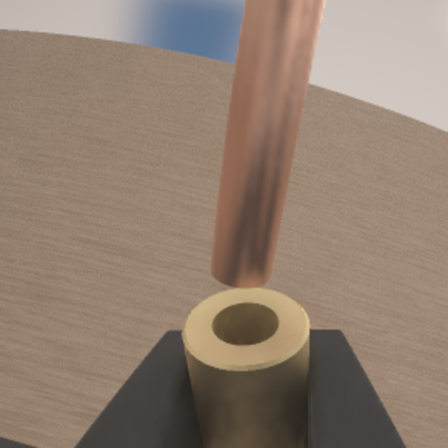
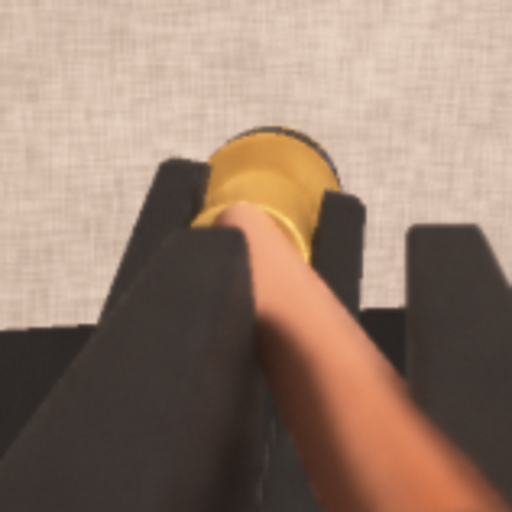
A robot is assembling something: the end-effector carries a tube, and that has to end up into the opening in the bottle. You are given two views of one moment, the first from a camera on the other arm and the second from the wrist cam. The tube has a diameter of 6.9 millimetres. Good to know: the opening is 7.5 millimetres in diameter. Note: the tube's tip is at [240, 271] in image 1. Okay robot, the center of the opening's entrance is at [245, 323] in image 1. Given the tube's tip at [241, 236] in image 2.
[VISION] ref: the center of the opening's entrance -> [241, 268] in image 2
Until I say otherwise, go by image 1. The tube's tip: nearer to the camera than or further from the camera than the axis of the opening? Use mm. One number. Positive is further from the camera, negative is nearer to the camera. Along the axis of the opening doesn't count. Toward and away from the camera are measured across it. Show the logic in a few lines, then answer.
Tip at [240, 271], opening at [245, 323]
Gap along the axis ≈ 4.2 mm
Pushed straight in, it lands at [242, 300]
Its miss has a component of 22.7 px further from the camera
Scale that way ≈ 5.39 px/mm
Offset = 22.7 / 5.39 = 4.2 mm
Answer: +4.2
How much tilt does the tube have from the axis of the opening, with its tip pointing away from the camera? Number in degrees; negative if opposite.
-1
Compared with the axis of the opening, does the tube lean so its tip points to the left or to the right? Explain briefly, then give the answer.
Tip at [240, 271]
20 mm back along its center line: [267, 99]
If it were straight, that would be at [229, 98]
The difference has a component of 37.8 px to the right
At about 10.8 px/mm, that's 37.8 / 10.8 = 3.5 mm
Its tail end leans asin(3.5 / 20) = 10° that way, so its tip points to the left
Answer: Left
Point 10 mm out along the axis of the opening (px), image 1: [240, 246]
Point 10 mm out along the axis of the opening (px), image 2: [234, 287]
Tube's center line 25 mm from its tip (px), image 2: [272, 286]
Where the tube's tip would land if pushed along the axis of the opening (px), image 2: [244, 229]
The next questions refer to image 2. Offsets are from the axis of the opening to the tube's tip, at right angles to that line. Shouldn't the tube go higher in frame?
No
